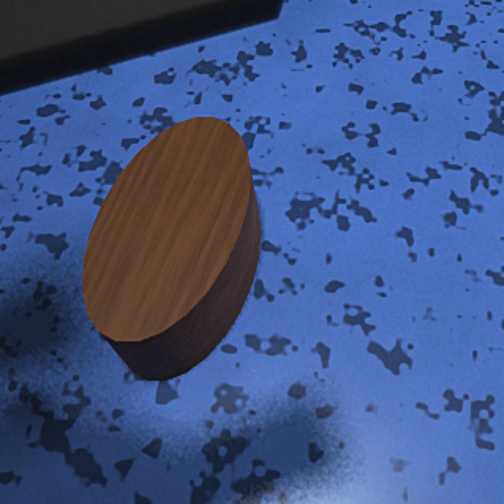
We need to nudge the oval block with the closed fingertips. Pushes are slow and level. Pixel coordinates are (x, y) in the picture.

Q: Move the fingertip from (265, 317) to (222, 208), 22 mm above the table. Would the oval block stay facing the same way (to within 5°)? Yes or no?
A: No
